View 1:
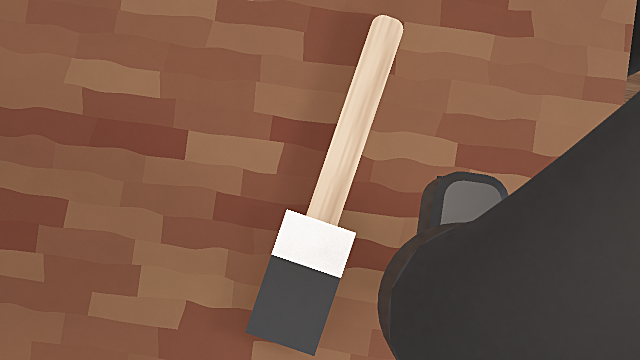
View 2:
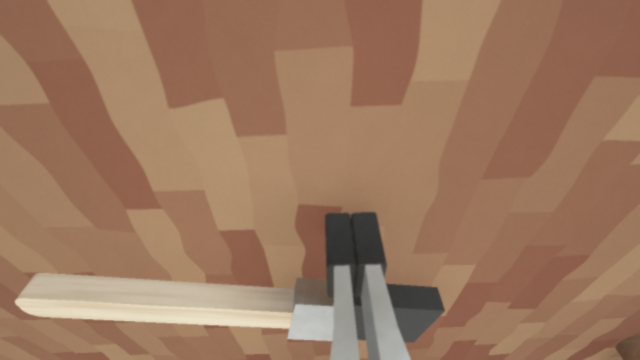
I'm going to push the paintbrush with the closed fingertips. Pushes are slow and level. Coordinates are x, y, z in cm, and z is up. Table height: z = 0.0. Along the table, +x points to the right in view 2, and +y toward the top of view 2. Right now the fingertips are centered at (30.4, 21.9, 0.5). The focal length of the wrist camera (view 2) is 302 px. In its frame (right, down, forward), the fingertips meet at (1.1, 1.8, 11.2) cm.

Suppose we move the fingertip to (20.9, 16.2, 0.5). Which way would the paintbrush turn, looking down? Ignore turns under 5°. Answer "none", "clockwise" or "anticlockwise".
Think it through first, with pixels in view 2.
The push goes from (349, 229) to (149, 305).
In view 2, it goes mostly left.
The center of mass is at (278, 308).
The push's line passes above the center of mass.
Pushing left, above the center of mass, turns it counterclockwise.
Answer: anticlockwise
